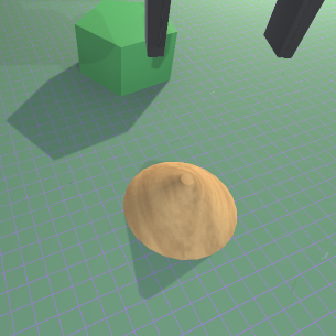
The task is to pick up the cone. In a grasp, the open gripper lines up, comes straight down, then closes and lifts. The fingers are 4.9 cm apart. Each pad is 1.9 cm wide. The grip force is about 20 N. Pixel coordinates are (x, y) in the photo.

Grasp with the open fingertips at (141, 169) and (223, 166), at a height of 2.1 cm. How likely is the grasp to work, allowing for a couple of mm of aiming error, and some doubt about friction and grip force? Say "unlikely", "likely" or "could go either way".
unlikely
